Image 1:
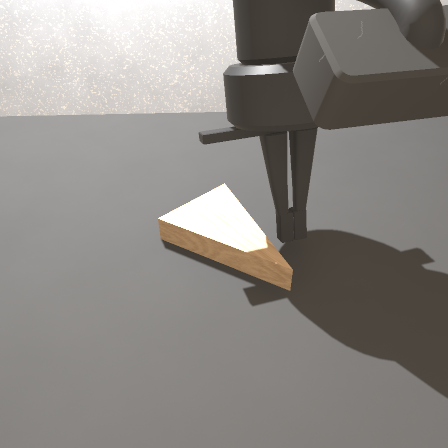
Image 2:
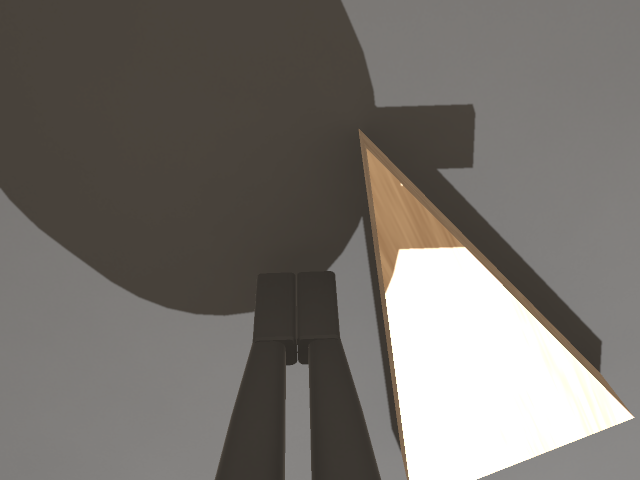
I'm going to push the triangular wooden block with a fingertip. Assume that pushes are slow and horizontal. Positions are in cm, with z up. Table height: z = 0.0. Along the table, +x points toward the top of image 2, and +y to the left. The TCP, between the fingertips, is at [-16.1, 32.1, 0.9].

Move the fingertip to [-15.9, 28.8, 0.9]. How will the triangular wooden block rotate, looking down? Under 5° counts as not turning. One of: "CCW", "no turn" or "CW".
CW

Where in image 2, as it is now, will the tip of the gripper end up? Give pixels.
[435, 275]

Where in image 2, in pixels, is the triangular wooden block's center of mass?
[467, 352]

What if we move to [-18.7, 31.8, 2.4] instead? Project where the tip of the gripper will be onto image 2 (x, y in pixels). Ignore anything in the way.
[314, 410]

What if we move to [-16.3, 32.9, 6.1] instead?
[248, 447]

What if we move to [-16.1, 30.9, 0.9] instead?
[347, 284]

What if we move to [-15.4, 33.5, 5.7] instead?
[206, 382]
